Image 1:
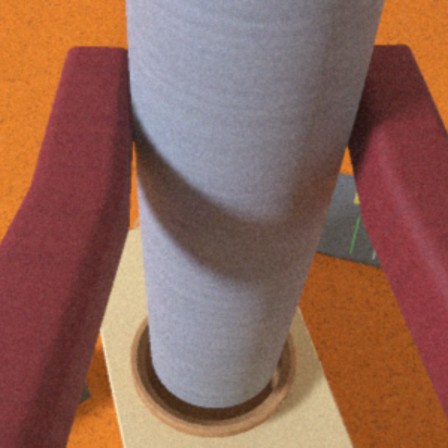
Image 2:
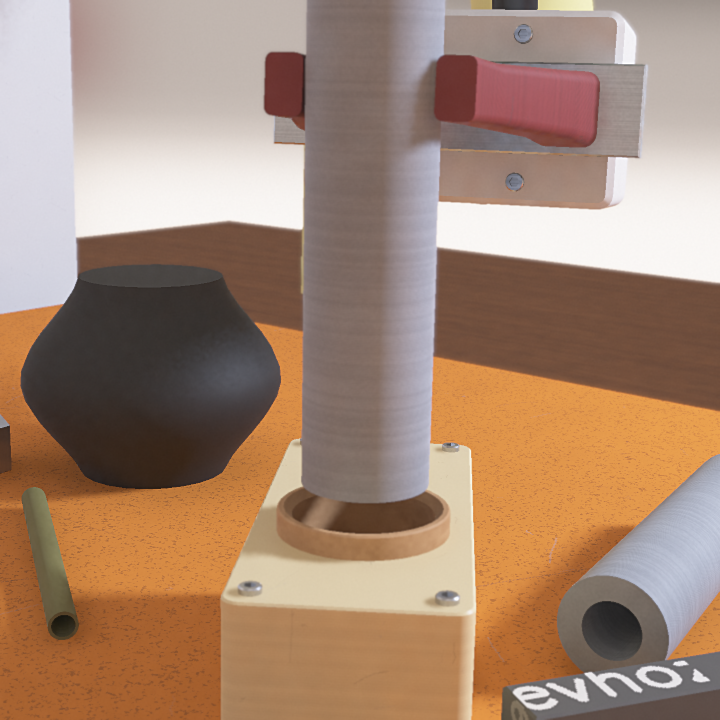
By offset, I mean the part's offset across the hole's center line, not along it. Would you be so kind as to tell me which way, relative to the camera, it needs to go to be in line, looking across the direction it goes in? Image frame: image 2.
Toward the camera
